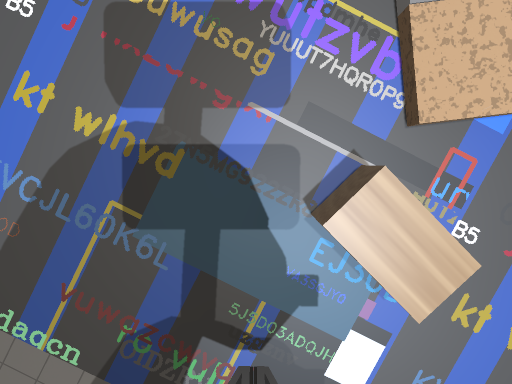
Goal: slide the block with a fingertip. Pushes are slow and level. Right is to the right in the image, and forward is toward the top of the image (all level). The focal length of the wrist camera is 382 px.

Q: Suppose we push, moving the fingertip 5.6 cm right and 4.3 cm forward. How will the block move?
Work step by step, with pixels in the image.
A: The push goes from [253, 374] to [402, 265].
In the image, it goes mostly right.
The center of mass is at [387, 237]. Projected to the push's height, it's at [391, 239].
The push's line passes below the center of mass.
Pushing right, below the center of mass, turns it counterclockwise.
Answer: It slides, and turns counterclockwise by about 30° (seen from above).

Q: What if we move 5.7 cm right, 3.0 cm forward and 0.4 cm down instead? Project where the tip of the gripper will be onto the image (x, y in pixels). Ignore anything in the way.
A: [398, 296]

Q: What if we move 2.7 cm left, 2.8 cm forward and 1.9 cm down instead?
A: [191, 287]

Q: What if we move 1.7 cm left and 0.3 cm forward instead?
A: [209, 367]

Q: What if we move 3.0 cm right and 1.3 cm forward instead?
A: [331, 341]

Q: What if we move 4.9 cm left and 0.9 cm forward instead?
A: [125, 352]
